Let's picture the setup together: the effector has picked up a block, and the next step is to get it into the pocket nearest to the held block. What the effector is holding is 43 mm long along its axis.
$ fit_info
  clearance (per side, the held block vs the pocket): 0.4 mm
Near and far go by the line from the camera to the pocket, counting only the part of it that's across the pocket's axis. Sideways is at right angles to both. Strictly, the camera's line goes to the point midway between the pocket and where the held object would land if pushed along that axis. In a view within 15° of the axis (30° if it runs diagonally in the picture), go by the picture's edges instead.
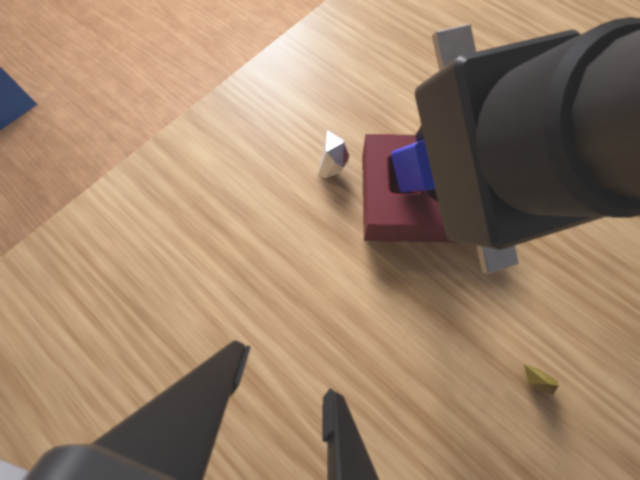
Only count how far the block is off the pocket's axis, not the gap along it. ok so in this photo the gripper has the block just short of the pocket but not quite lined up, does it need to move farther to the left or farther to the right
farther to the left
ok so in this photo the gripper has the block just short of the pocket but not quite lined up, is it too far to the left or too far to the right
too far to the right
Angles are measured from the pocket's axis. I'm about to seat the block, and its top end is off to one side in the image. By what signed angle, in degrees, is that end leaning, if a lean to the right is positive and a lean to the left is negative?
19°
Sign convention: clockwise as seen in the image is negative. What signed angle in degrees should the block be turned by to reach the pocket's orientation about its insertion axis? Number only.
-19
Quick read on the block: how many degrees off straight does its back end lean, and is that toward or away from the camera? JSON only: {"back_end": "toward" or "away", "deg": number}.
{"back_end": "toward", "deg": 22}
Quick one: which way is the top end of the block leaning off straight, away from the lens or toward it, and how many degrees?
Toward the lens, 22°
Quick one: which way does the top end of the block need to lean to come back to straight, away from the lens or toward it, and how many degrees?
Away from the lens, 22°
